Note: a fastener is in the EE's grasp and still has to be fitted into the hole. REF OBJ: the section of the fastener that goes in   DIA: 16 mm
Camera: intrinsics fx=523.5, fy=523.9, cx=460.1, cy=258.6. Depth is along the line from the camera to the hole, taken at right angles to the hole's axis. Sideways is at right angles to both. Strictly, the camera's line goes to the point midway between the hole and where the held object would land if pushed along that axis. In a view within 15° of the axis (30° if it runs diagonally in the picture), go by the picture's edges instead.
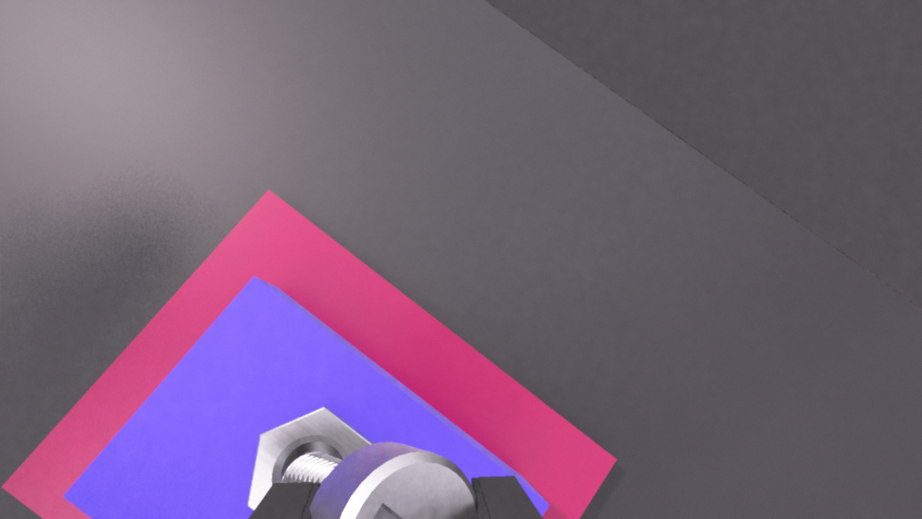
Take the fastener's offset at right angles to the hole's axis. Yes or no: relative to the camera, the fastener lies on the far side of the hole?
Yes
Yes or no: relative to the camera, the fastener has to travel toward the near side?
Yes
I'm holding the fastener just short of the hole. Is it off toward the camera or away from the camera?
It's off away from the camera.
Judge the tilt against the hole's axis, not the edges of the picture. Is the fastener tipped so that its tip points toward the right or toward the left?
Its tip points toward the left.
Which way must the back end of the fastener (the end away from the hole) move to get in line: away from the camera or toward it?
Away from the camera
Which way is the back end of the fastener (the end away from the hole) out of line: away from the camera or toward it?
Toward it
